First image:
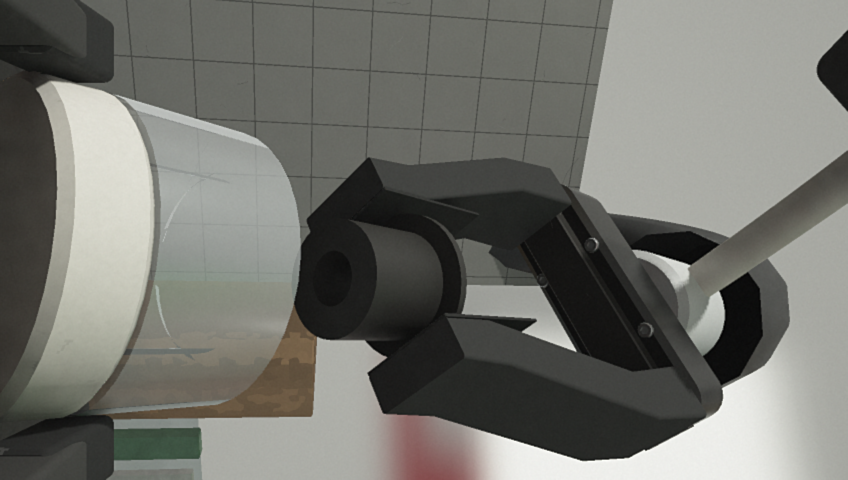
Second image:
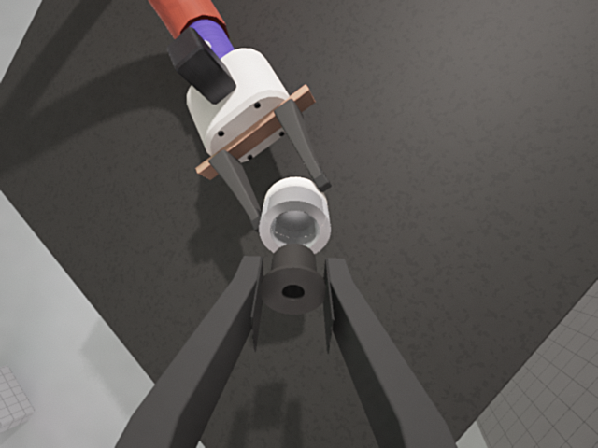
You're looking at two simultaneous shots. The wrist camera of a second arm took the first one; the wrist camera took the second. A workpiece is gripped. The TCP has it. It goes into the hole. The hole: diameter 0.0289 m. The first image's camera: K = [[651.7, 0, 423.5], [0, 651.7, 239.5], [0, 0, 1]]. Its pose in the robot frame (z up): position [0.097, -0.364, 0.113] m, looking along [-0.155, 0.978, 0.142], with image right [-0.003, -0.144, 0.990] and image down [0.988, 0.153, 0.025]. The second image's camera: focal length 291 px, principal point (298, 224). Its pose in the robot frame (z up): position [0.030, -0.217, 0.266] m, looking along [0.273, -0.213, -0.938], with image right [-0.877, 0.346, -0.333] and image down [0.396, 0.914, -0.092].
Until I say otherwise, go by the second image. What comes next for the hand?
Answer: It's lined up and straight, so slide it straight in.
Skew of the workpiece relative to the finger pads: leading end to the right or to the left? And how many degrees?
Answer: 0°
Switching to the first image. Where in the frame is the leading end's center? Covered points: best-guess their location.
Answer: (331, 278)
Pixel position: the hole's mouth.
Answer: (209, 265)
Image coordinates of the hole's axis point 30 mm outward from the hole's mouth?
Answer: (339, 279)
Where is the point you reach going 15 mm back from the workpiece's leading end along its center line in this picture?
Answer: (382, 283)
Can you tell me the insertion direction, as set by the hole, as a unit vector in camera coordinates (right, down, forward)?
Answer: [-0.62, -0.12, -0.77]
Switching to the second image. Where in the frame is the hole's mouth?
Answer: (294, 231)
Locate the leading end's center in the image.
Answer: (294, 260)
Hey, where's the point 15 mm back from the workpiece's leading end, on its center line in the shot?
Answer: (293, 280)
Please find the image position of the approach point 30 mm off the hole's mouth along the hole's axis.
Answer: (294, 263)
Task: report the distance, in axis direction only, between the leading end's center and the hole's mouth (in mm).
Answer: 27.8
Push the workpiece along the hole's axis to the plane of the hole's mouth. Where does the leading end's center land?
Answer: (294, 231)
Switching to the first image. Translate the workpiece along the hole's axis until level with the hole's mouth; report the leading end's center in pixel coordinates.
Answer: (209, 265)
